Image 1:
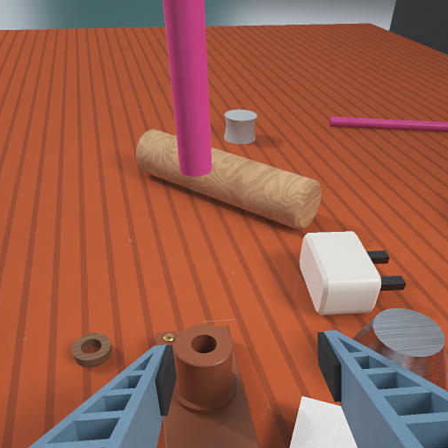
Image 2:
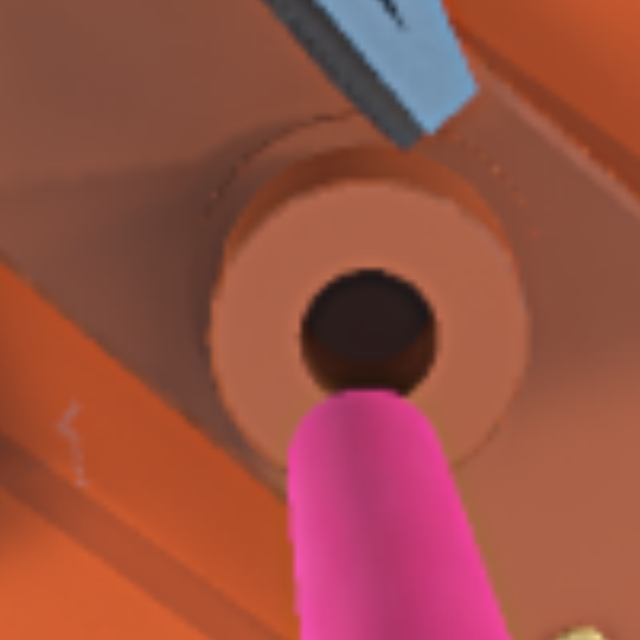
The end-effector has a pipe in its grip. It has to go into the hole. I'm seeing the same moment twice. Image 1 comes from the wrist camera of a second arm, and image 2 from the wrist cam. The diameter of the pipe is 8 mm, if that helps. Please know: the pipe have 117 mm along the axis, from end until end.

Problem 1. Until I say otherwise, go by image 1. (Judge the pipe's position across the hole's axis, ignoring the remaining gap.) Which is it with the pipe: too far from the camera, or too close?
Too close to the camera, 2.2 mm.

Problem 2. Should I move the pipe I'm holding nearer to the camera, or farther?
I should move it farther.

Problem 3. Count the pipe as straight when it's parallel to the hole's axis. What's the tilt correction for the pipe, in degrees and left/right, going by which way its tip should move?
3° left

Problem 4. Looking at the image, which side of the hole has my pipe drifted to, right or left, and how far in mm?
Left, 1.4 mm
